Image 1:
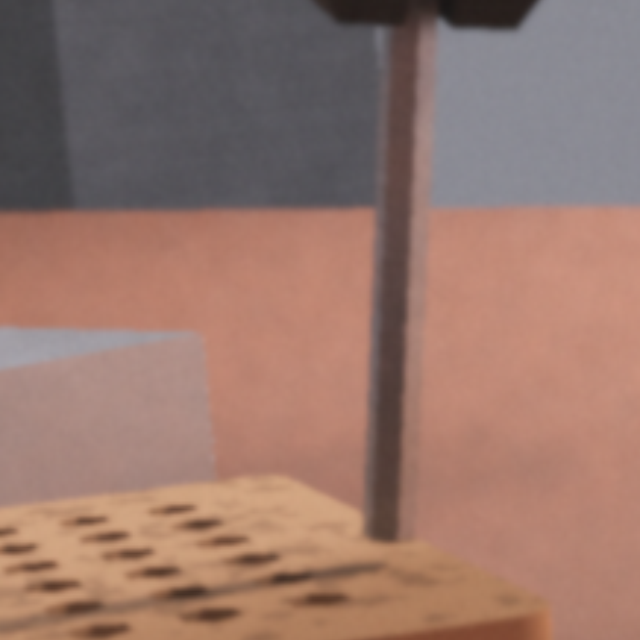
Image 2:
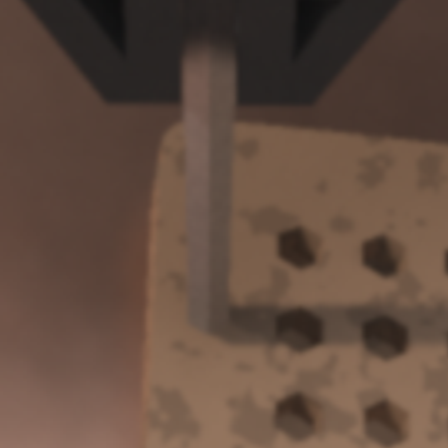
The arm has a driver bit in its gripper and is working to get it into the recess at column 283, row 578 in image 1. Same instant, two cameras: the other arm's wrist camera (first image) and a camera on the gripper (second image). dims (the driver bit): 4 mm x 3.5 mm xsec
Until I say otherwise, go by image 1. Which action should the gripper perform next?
Tilt the driver bit's top 6° left, pivoting on its leading end. Move the driver bit 7.9 mm left and 2.8 mm towards the camera. Then guide it straight in.
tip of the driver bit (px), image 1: [388, 539]
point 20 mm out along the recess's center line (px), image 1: [261, 304]
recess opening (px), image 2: [299, 329]
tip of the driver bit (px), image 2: [208, 316]
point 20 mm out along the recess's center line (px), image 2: [341, 217]
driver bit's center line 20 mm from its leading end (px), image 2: [209, 195]
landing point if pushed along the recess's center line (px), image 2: [206, 325]
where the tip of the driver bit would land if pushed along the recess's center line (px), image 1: [390, 562]
